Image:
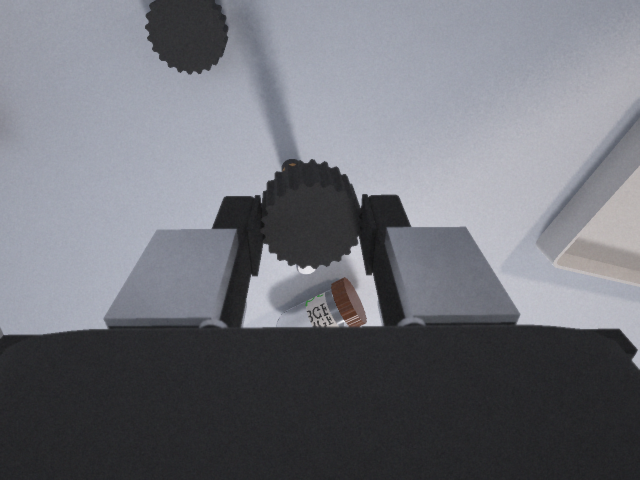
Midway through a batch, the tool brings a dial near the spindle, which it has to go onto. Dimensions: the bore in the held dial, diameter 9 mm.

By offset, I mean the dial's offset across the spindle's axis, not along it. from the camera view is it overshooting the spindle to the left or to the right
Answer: to the right

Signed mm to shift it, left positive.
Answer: 4.8 mm

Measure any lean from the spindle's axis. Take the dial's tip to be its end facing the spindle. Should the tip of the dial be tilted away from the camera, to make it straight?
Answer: No

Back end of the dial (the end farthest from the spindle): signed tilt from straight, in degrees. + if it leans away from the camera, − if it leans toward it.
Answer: -2°

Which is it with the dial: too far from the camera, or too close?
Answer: Too close to the camera, 31.6 mm.

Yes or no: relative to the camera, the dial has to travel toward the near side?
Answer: No
